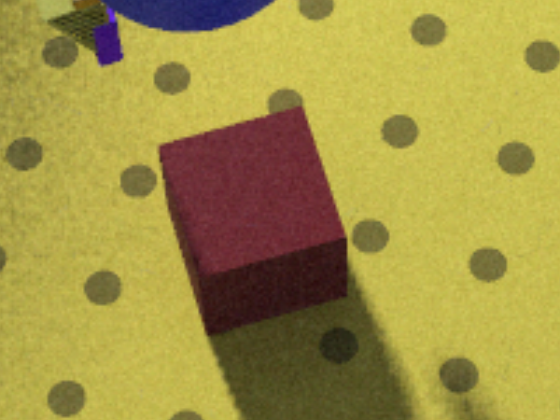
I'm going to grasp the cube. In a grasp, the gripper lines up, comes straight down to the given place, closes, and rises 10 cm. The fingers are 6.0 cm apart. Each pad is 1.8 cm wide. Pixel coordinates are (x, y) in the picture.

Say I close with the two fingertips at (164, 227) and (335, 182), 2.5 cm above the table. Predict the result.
It's held firmly, and lifts cleanly.
